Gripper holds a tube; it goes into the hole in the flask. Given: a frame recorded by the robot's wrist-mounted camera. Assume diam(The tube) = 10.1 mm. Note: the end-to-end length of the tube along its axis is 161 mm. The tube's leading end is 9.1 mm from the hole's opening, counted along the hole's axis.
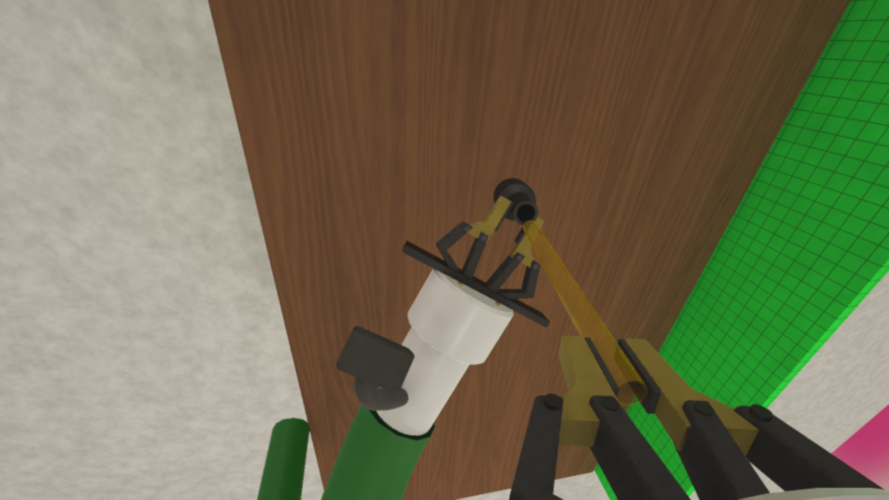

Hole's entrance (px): (525, 213)
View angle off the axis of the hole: 19°
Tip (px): (529, 226)
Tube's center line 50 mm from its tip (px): (545, 252)
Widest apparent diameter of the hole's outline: 19 px
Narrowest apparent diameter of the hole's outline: 17 px
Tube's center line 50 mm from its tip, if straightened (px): (548, 250)

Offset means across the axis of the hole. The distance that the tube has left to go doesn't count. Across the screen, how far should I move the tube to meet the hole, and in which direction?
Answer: 1.7 mm to the left

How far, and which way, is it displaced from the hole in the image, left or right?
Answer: 1.7 mm right
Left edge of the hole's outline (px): (516, 213)

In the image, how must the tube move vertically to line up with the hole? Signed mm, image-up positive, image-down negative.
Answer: +7.9 mm

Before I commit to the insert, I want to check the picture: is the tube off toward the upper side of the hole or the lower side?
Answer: It's off toward the lower side in the picture.
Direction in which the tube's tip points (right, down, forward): [0.04, -0.37, 0.93]
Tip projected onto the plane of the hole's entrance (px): (527, 223)
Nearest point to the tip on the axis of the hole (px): (528, 216)

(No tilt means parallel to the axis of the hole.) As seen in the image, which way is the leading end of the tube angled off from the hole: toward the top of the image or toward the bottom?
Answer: top

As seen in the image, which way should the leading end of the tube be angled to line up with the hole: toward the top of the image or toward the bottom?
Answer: bottom
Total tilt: 2°
